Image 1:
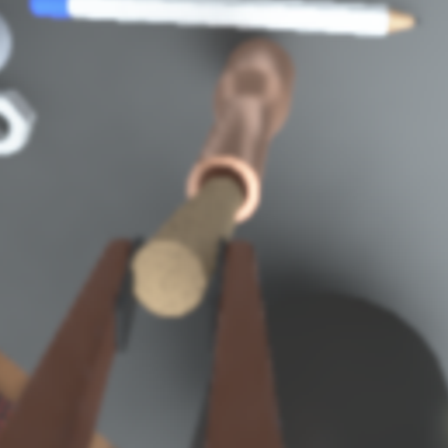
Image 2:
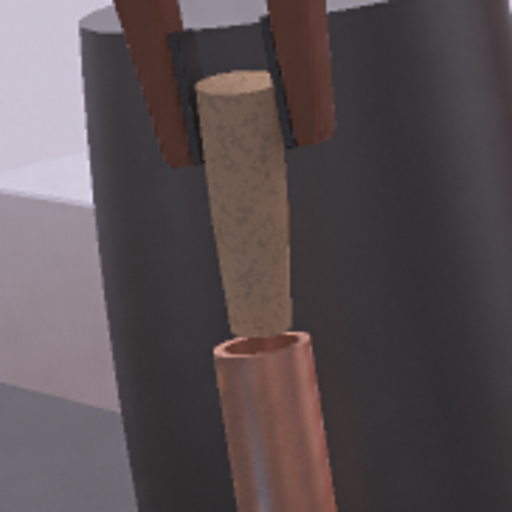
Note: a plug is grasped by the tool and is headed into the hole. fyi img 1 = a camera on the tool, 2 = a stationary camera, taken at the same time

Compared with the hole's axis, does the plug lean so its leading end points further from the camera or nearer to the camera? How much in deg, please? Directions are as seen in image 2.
Further, 7.1°
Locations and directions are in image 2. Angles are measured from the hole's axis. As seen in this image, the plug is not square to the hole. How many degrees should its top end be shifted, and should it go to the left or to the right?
2.9 degrees, to the left
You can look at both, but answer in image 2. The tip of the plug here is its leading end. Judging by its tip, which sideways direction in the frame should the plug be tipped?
Right
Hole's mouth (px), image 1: (222, 190)
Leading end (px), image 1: (221, 199)
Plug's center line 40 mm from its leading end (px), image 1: (172, 271)
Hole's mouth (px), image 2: (261, 344)
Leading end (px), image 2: (261, 327)
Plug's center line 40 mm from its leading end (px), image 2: (238, 100)
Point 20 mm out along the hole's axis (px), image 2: (244, 229)
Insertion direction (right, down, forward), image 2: [0.14, 0.97, 0.17]
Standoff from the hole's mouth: 3 mm
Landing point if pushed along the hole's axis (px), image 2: (263, 342)
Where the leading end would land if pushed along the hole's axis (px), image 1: (222, 194)
